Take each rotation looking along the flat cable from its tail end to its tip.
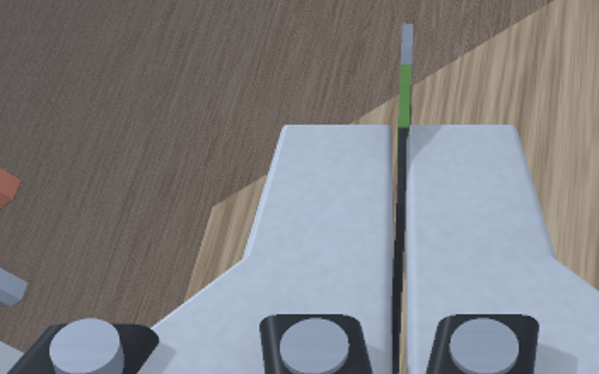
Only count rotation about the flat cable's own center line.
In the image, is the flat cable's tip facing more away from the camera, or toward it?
away
